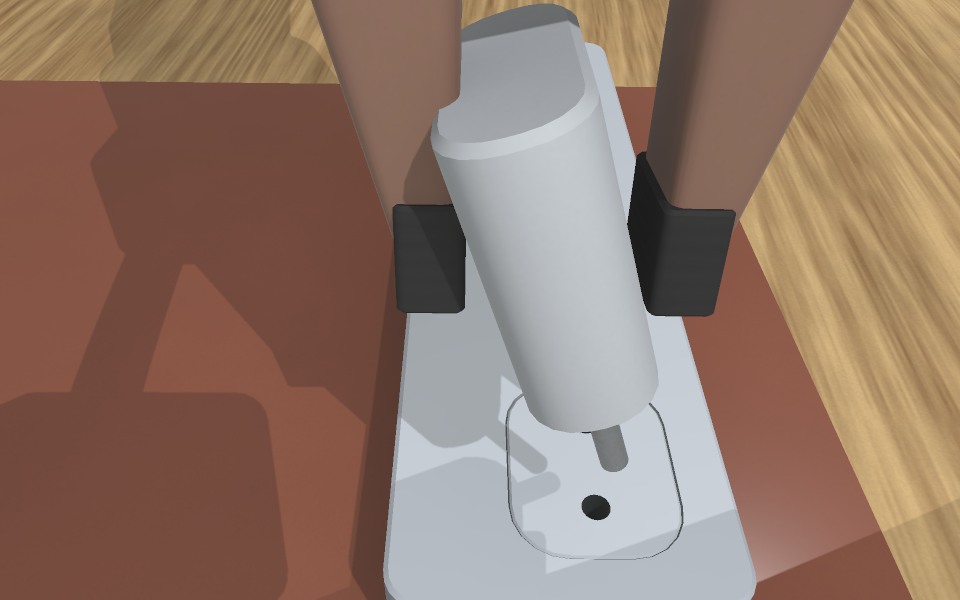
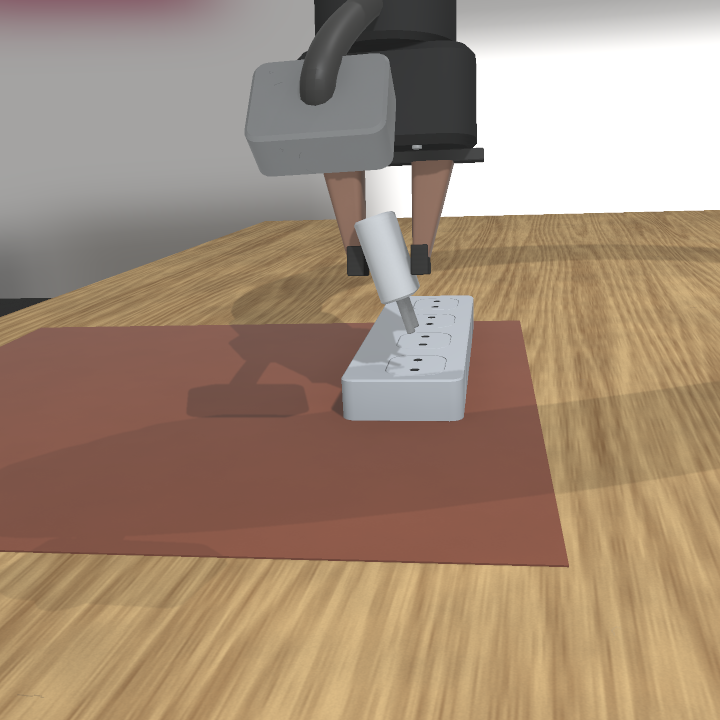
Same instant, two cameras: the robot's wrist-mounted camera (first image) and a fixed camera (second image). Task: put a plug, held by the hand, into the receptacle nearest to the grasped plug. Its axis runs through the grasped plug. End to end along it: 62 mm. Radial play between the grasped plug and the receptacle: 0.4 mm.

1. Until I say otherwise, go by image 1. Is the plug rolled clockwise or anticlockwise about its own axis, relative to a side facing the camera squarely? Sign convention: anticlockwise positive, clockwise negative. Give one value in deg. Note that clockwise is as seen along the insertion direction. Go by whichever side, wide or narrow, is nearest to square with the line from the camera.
-4
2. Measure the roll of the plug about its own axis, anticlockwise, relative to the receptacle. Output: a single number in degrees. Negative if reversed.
0
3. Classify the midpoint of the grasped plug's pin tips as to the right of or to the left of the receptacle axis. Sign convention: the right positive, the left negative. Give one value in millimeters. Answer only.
1.3
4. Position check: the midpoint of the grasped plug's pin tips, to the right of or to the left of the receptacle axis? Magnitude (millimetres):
right, 1.3 mm
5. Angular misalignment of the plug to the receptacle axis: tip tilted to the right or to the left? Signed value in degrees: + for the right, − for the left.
18
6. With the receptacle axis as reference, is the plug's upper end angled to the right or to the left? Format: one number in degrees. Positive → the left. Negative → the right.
18
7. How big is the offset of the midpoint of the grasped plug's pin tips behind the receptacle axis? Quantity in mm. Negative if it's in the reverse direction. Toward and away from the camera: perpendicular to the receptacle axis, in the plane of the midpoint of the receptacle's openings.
-5.5
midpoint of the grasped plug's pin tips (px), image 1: x=607, y=417
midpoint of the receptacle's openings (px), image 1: x=590, y=463
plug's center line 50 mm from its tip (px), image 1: x=532, y=153
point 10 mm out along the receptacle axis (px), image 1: x=596, y=429
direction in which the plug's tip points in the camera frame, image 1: [0.29, 0.76, 0.59]
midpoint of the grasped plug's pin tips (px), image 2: x=413, y=330
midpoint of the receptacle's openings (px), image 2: x=416, y=364
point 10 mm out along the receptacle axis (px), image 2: x=415, y=346
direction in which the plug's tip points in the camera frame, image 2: [0.34, 0.93, 0.13]
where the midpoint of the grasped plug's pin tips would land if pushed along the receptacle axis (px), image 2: x=414, y=367
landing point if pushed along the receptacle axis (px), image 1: x=591, y=488
